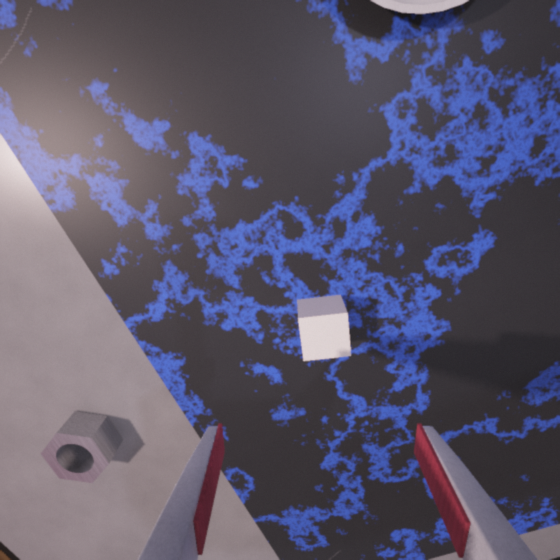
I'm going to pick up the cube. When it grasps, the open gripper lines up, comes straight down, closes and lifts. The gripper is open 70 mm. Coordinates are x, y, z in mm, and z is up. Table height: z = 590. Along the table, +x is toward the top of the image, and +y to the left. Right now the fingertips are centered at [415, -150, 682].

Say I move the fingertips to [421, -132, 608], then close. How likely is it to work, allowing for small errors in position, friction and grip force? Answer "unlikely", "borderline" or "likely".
unlikely

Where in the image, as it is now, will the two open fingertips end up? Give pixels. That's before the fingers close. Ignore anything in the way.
[214, 330] and [338, 329]

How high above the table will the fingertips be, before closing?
18 mm
